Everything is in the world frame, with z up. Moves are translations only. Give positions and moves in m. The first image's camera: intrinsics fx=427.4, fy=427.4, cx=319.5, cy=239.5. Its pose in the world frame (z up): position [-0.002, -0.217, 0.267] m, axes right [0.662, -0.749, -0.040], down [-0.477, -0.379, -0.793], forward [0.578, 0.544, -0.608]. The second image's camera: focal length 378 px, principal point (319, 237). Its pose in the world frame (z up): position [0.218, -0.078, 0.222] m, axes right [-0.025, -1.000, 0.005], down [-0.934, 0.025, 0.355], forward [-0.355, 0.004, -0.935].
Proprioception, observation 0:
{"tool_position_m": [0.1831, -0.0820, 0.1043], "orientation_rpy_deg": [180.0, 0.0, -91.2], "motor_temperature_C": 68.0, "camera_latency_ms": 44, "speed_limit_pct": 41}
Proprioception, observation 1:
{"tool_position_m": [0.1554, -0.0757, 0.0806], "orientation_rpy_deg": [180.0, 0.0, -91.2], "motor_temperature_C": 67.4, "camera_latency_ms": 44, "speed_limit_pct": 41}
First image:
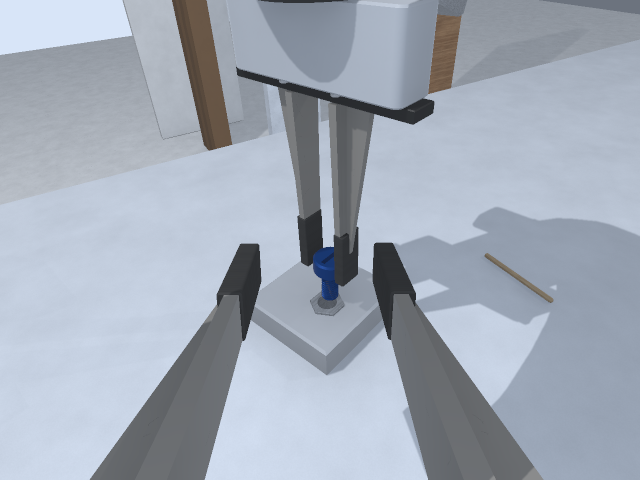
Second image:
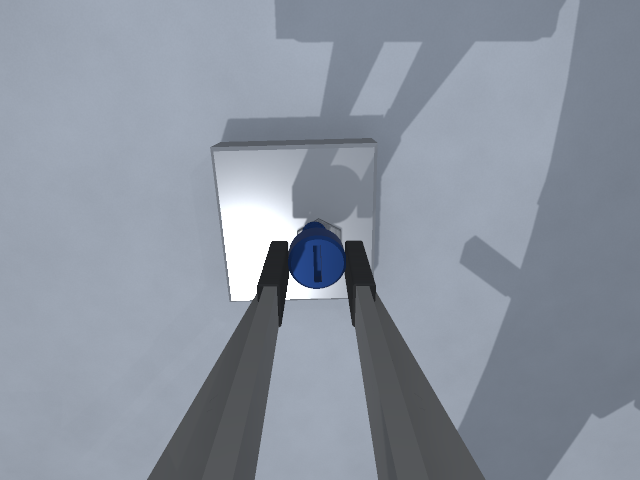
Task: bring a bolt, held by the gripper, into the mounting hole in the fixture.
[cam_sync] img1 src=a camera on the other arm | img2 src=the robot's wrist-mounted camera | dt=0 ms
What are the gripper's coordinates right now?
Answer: [0.1554, -0.0757, 0.0806]
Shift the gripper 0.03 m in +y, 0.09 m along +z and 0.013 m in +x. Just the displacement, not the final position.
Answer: [0.0130, 0.0300, 0.0900]
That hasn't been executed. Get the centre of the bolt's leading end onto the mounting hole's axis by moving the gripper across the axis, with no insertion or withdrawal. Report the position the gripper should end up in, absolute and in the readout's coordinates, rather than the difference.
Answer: [0.1496, -0.0780, 0.0806]
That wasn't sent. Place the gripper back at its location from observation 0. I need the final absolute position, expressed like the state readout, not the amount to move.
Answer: [0.1831, -0.0820, 0.1043]
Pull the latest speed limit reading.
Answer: 41%
